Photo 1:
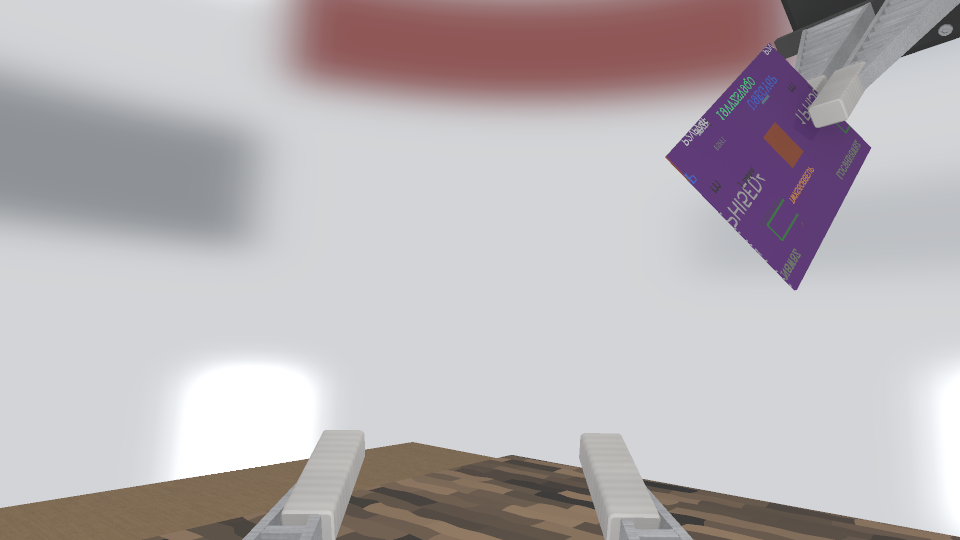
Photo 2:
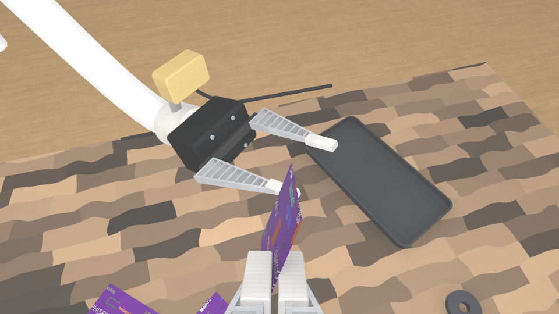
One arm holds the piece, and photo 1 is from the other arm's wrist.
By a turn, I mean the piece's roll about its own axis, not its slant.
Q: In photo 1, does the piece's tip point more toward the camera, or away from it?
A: Toward
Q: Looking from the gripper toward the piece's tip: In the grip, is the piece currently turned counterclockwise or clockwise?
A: Clockwise
